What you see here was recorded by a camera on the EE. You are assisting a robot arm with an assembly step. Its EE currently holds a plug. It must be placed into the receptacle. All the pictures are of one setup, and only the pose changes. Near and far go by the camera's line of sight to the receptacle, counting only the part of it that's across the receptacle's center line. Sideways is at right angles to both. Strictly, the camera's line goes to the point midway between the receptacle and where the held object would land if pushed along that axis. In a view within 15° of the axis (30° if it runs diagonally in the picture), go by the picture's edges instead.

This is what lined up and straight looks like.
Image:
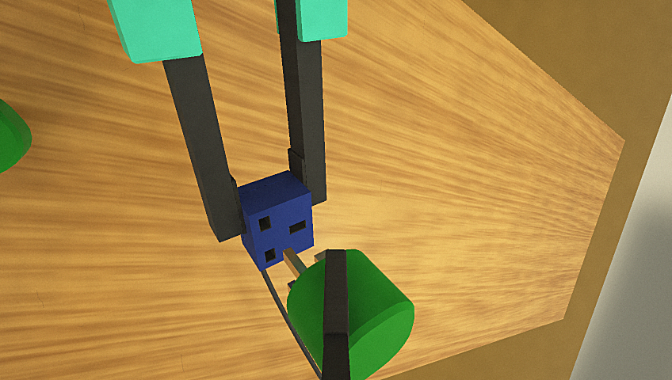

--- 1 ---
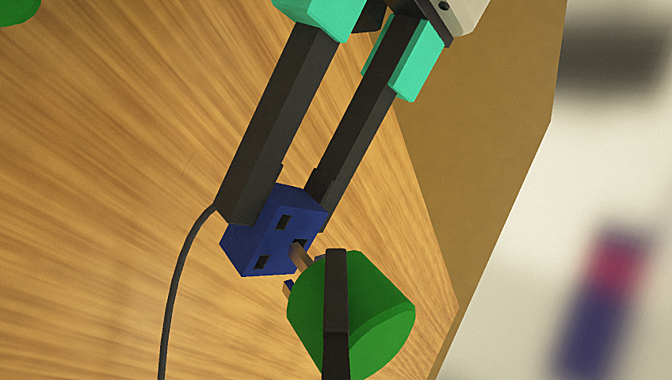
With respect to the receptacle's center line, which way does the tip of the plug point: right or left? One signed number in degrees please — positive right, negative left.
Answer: 2.9

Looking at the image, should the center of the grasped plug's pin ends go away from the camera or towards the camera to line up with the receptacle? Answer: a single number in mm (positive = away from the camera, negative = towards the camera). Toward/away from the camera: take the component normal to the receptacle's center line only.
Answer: -5.7
